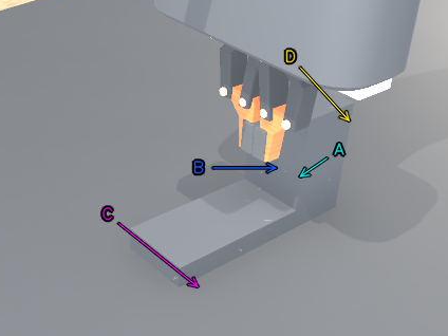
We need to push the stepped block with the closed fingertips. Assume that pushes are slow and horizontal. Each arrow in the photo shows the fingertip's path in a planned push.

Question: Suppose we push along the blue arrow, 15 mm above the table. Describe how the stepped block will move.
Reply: It slides, and turns clockwise by about 25° (seen from above).
